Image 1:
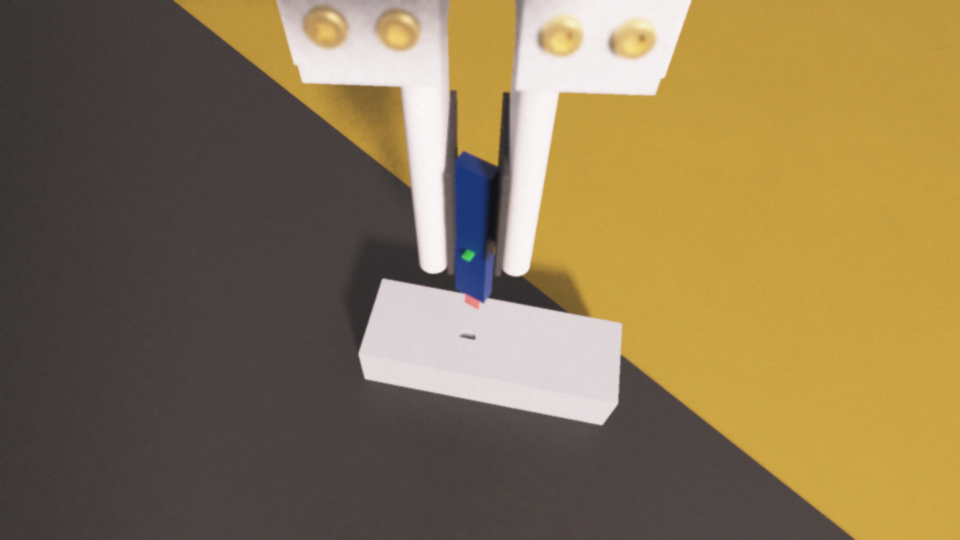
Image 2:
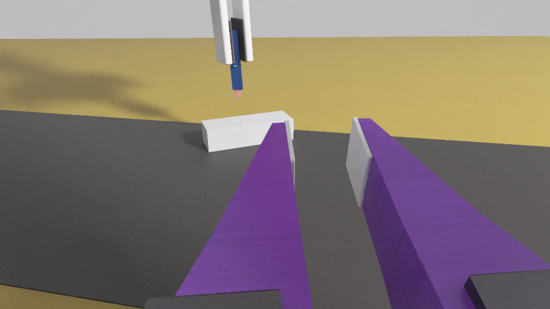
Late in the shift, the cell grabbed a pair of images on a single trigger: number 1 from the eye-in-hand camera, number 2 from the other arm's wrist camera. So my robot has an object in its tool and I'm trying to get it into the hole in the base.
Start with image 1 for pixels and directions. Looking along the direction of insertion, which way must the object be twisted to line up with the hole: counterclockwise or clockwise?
counterclockwise
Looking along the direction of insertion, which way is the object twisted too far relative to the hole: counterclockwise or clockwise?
clockwise
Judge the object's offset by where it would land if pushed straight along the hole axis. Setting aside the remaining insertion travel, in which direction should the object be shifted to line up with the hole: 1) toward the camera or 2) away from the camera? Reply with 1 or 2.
2
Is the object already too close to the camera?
Yes
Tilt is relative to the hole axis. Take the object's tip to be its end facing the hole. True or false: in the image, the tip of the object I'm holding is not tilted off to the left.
True
